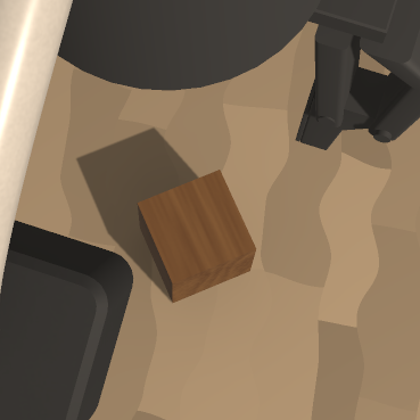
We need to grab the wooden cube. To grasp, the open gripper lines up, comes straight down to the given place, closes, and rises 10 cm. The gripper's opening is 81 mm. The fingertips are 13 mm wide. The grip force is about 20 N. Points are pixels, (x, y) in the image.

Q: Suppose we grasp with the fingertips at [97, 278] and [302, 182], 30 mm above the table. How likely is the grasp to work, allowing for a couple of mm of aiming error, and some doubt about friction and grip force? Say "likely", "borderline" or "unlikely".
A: borderline
